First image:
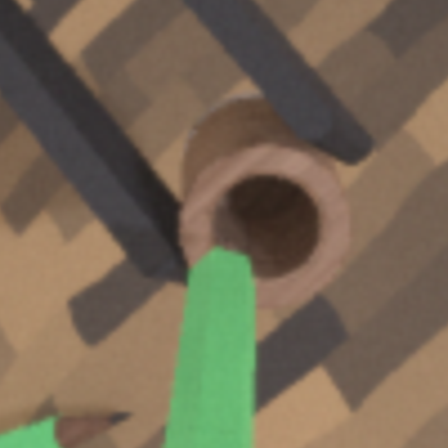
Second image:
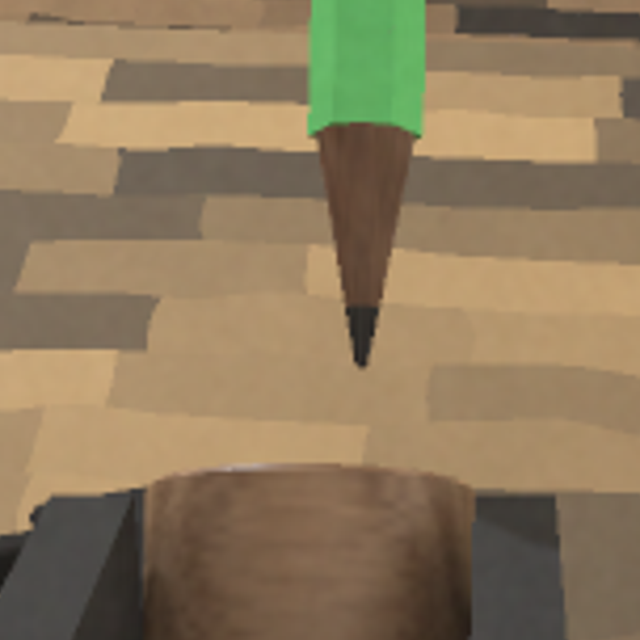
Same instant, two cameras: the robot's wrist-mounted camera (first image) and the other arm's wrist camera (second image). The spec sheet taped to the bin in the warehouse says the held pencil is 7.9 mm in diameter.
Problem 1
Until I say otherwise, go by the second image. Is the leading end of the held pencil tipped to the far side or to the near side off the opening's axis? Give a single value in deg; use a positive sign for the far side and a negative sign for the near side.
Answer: +3
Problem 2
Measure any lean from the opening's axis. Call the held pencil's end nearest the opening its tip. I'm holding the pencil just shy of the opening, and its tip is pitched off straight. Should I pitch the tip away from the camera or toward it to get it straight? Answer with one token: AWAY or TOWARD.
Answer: TOWARD
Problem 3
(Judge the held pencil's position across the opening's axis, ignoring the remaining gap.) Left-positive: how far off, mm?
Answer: -3.3 mm
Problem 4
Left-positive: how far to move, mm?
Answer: 3.3 mm
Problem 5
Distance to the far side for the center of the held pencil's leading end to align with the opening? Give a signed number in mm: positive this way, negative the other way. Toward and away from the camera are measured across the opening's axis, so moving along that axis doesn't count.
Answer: +4.4
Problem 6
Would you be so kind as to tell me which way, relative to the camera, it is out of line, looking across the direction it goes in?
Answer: Toward the camera
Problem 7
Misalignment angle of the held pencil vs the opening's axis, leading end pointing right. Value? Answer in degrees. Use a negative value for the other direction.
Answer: 0
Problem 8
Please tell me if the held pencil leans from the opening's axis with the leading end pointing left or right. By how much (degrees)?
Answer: 0 degrees
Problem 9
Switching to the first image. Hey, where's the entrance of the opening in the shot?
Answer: [266, 229]
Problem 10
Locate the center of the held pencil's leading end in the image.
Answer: [225, 242]
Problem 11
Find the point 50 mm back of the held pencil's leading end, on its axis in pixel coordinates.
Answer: [214, 382]
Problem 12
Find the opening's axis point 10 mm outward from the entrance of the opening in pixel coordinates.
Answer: [270, 252]
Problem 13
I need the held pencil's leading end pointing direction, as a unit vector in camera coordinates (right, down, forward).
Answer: [0.04, -0.46, 0.89]
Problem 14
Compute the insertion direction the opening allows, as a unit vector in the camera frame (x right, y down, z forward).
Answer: [0.00, -0.49, 0.87]
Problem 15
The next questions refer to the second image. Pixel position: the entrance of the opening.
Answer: [311, 486]
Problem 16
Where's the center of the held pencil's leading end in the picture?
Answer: [361, 366]
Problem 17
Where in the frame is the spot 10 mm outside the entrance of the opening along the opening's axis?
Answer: [313, 344]
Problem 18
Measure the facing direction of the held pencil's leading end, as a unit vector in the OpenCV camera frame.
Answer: [-0.01, 0.99, -0.11]
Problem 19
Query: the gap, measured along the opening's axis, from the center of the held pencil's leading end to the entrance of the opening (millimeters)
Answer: 7.6 mm
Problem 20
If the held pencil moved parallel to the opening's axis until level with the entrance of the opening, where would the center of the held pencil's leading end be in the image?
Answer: [360, 477]
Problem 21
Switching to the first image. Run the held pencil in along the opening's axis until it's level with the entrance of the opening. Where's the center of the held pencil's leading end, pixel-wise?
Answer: [224, 225]
